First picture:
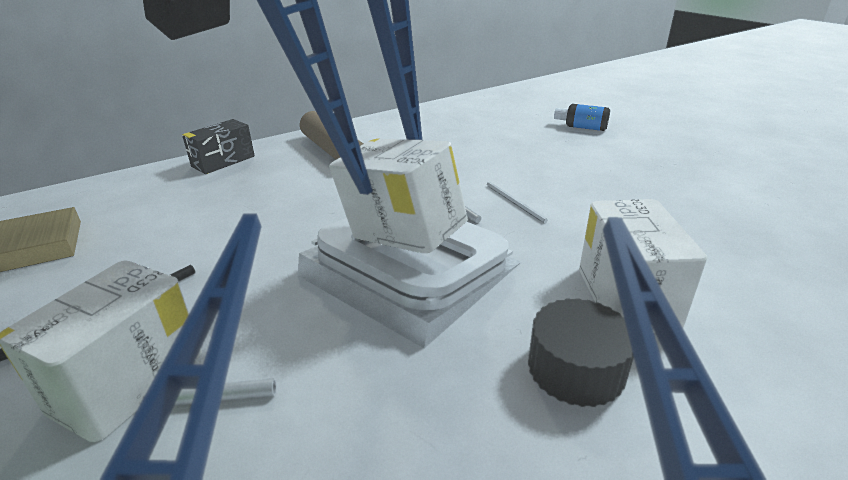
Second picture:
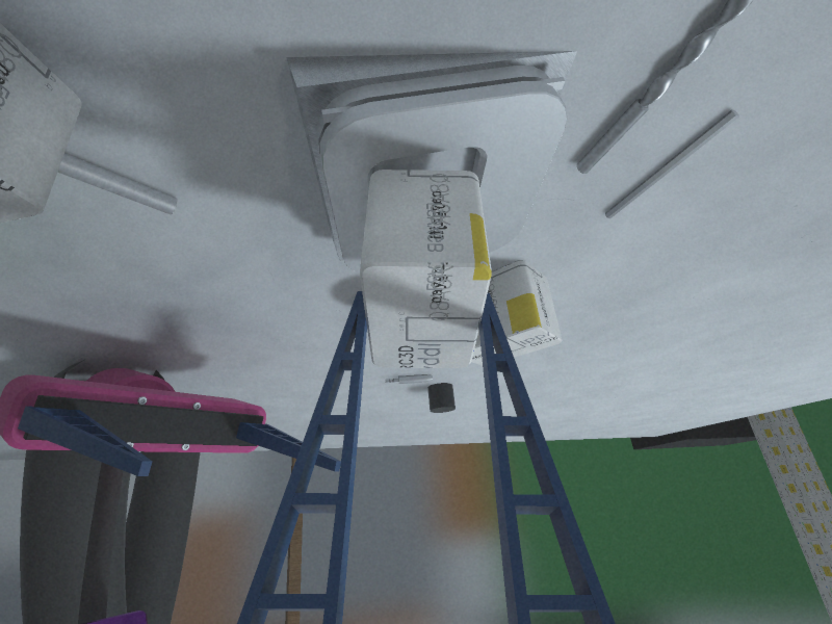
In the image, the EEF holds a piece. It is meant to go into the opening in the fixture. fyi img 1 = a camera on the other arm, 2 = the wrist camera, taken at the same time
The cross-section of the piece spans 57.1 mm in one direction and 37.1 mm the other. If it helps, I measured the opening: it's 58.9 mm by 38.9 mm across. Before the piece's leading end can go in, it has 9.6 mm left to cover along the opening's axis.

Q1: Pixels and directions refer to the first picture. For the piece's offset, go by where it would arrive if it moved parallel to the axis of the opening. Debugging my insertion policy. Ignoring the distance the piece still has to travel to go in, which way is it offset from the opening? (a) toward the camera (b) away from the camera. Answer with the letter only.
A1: a
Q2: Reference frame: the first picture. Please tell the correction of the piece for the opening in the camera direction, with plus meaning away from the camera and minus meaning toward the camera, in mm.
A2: +2.1 mm
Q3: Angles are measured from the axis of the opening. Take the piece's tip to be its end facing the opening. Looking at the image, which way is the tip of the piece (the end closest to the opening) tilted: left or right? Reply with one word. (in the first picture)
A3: right
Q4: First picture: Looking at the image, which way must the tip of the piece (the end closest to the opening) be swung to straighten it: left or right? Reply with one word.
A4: left
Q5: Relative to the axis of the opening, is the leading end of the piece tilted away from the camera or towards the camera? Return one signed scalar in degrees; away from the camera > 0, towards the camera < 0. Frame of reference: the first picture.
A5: 4
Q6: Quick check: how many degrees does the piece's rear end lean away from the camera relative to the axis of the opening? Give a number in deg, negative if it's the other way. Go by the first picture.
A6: -4
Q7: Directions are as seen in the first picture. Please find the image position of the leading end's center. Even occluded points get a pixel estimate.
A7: [409, 228]
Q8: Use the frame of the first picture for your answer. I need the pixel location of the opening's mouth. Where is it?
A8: [413, 243]
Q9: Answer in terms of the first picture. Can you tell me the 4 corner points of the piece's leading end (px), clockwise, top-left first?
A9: [352, 237], [393, 207], [469, 219], [428, 254]
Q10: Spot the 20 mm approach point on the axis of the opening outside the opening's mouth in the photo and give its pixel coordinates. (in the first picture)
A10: [415, 210]
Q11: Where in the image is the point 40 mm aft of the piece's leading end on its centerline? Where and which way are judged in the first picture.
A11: [390, 160]
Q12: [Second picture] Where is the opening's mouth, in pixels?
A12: [424, 213]
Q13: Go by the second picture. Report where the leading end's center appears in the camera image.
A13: [422, 233]
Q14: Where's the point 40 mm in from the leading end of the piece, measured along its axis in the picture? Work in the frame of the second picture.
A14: [423, 315]
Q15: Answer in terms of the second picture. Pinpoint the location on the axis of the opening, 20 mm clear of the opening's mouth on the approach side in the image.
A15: [437, 254]
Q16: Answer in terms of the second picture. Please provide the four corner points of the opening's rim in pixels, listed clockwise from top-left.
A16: [372, 166], [484, 149], [461, 246], [380, 261]
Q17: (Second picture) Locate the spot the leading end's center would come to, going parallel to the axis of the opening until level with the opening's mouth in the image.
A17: [416, 213]
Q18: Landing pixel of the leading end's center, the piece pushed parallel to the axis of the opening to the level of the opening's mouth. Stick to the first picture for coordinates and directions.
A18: [408, 244]
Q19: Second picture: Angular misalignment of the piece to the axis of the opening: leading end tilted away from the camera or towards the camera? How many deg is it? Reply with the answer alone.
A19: away, 15°
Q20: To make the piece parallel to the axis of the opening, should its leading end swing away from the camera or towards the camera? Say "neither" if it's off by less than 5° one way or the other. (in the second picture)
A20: towards
